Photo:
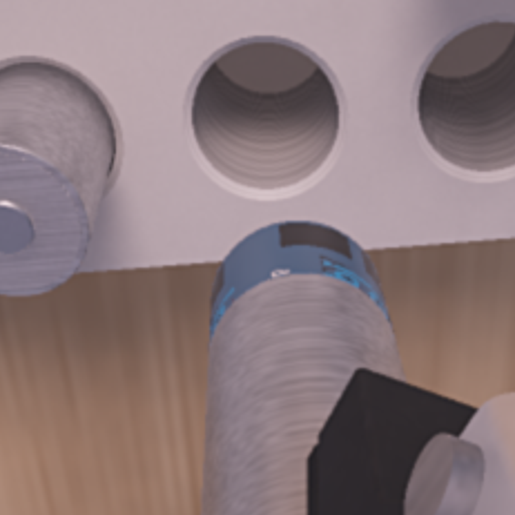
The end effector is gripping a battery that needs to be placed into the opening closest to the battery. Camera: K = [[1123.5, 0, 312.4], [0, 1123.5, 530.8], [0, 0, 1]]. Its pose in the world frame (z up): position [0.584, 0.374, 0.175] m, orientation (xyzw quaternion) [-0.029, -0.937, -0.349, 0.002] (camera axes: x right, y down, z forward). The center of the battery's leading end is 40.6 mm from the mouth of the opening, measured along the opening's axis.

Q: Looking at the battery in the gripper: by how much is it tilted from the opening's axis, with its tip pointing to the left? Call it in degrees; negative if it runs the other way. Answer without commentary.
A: 2
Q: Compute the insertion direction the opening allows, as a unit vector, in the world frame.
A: [0.00, 0.00, -1.00]
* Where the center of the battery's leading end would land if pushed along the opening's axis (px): (293, 167)
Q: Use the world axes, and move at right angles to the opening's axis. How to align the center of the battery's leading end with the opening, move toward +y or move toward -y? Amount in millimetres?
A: -y, 7 mm
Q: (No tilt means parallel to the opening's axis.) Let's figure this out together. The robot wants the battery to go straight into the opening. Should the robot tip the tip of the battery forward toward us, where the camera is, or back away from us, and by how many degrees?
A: Forward toward us, 6 degrees.
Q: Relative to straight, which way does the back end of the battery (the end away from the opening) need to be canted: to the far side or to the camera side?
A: Far side
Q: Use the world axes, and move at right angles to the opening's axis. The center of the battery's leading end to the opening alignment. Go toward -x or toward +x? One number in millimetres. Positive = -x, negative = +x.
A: -4
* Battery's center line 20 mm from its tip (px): (304, 377)
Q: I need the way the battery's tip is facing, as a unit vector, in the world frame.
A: [0.04, 0.10, -0.99]
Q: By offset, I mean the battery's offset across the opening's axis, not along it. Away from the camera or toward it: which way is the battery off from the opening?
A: away
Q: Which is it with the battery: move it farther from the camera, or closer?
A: Move it closer to the camera, 7 mm.
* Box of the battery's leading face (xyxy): [211, 219, 381, 378]
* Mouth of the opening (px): (265, 122)
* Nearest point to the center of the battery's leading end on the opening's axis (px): (263, 251)
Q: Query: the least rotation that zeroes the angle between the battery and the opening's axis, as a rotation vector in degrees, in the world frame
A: [-6, 2, 0]
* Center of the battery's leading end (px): (296, 302)
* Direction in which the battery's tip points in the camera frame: [-0.06, -0.57, 0.82]
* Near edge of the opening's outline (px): (264, 45)
